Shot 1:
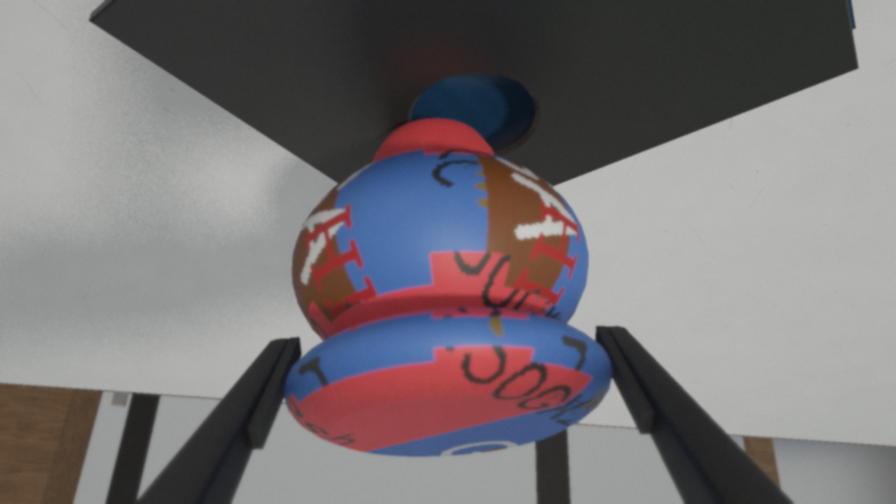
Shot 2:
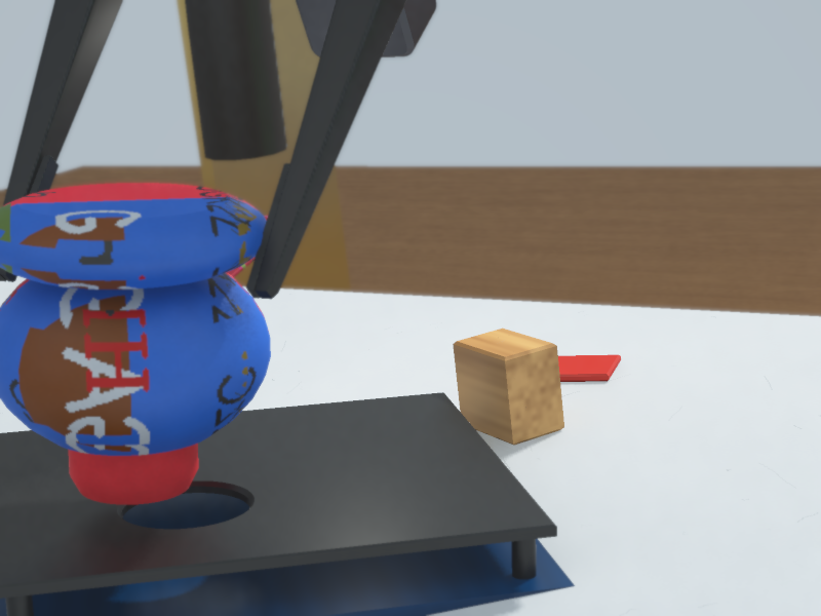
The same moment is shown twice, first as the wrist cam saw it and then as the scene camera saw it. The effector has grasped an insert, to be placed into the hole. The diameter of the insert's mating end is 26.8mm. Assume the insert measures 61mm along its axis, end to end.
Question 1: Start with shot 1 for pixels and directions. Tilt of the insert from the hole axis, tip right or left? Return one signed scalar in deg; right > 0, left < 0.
-2
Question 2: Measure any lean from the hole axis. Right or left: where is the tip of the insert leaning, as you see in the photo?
left
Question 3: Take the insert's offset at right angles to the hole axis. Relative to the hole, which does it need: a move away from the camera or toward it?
toward
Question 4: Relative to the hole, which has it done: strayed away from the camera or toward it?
away
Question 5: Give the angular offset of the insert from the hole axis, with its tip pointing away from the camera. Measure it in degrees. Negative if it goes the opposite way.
+1
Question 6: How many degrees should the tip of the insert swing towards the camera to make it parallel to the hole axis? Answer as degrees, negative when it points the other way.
+1
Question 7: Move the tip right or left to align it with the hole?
Right
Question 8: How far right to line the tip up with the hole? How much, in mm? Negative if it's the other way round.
+9
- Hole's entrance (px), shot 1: [473, 120]
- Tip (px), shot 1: [433, 153]
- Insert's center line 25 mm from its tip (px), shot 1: [439, 252]
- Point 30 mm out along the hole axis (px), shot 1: [482, 240]
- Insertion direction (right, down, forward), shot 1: [-0.04, -0.88, 0.47]
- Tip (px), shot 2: [135, 485]
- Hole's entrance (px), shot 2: [186, 504]
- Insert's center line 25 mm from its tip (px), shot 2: [130, 370]
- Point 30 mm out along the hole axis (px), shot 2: [177, 367]
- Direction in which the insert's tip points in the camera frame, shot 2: [-0.01, 0.97, 0.24]
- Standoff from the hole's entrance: 5 mm
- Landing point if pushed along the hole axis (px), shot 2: [136, 507]
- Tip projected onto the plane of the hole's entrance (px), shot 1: [432, 136]
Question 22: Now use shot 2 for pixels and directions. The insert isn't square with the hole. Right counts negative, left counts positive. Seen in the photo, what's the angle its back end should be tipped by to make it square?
2°
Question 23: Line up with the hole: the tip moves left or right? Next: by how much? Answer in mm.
10 mm right
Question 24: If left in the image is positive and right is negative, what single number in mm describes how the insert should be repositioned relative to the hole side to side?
-10 mm
